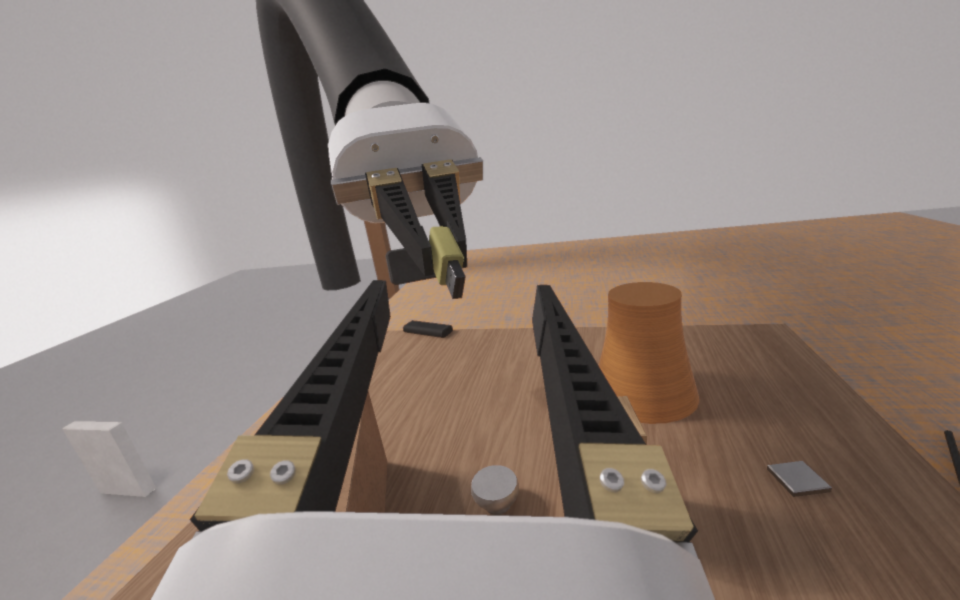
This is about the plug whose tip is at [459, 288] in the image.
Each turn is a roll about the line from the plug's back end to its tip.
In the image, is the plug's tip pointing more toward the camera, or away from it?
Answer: toward
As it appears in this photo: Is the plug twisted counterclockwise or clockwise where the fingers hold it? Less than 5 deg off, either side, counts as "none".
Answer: clockwise
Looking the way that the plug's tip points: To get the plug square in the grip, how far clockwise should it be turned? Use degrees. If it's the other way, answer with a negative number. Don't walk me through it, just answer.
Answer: 10
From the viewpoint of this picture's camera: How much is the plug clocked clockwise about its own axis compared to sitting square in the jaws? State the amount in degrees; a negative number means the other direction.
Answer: 10
